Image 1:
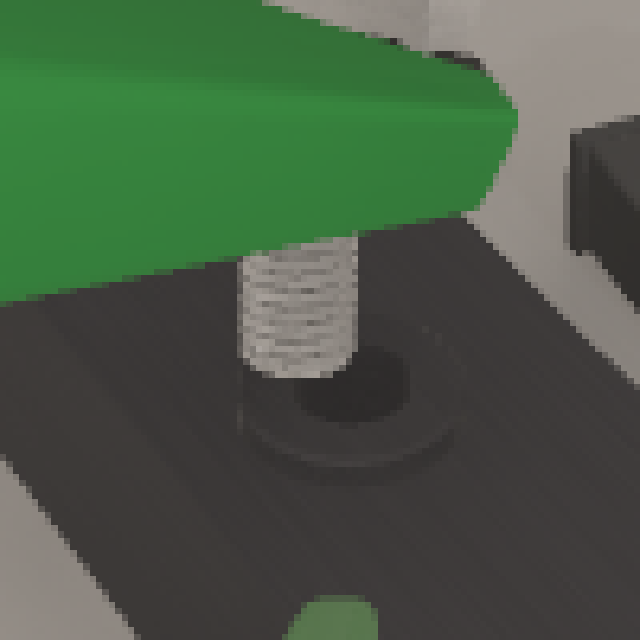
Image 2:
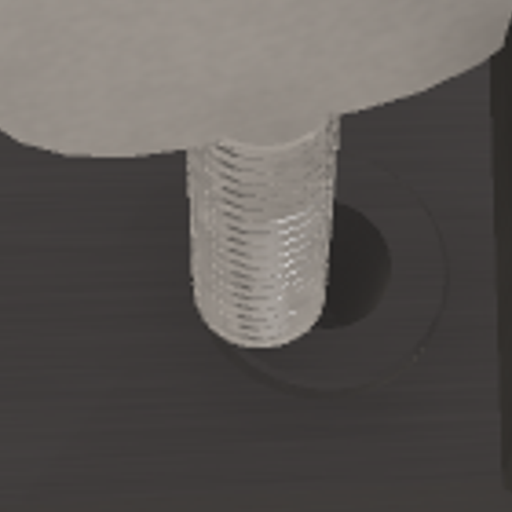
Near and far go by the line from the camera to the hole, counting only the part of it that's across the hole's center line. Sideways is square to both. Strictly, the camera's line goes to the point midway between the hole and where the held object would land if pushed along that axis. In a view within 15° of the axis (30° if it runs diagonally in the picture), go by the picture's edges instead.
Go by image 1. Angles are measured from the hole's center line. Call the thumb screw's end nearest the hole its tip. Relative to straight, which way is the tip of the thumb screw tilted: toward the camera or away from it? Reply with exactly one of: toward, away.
toward
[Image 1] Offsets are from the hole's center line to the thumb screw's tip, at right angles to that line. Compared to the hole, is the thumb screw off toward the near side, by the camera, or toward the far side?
Toward the far side, 2.7 mm.
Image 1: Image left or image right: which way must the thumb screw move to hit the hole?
Image right
